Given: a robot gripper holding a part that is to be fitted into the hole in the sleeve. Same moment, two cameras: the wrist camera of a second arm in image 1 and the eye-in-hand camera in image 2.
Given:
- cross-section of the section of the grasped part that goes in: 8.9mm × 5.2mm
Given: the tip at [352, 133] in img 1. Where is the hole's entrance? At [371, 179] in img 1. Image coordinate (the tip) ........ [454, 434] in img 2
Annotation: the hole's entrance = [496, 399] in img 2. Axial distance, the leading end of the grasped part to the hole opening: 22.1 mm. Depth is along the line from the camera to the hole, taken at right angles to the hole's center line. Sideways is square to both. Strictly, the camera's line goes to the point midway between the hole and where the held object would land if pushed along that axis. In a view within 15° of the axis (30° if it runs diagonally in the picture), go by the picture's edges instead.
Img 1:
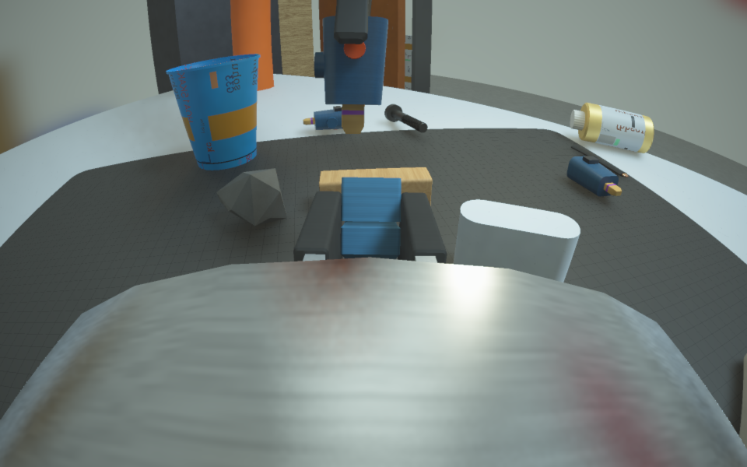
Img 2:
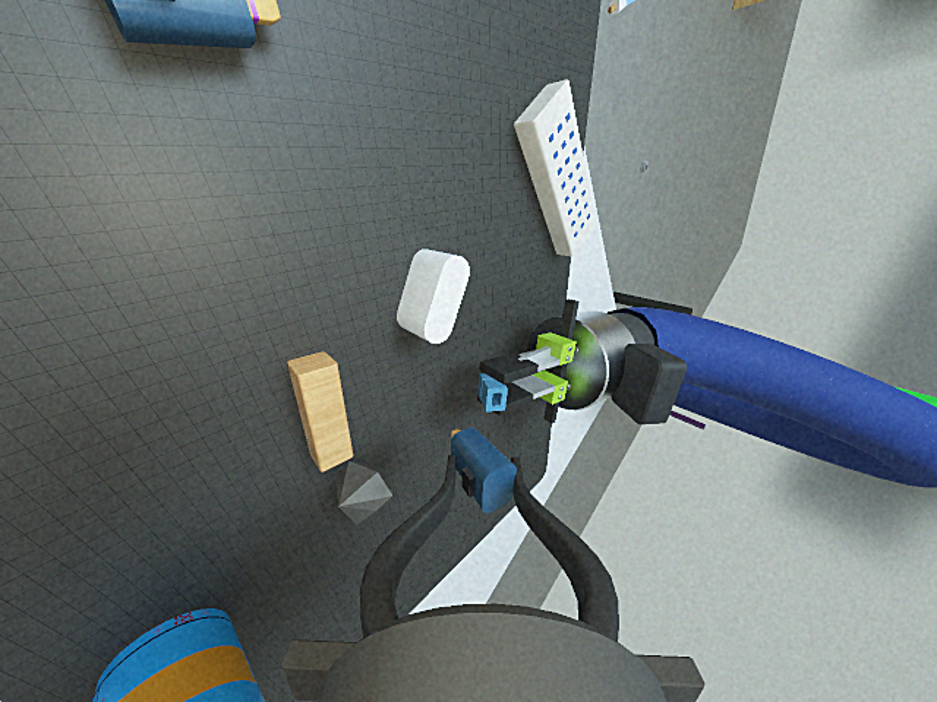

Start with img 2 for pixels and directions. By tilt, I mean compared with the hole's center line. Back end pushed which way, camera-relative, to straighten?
Toward the camera.
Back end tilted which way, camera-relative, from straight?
Away from the camera.
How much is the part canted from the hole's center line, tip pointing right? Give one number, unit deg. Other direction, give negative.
-16
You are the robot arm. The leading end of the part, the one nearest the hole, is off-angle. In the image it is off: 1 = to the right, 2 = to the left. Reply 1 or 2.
2
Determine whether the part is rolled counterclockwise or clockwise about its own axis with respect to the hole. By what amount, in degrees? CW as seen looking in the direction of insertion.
3 deg counterclockwise
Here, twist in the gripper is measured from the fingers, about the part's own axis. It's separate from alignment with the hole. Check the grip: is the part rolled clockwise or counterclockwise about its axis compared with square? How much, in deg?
0 deg
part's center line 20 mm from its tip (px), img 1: [353, 83]
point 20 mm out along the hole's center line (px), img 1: [372, 116]
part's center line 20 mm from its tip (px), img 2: [471, 455]
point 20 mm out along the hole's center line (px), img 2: [506, 417]
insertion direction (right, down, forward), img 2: [-0.22, -0.37, 0.90]
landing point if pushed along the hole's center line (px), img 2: [448, 413]
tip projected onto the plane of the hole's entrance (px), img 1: [351, 188]
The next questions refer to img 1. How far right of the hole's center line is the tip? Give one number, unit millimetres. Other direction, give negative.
-6.7
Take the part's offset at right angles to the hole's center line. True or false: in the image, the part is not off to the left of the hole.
False
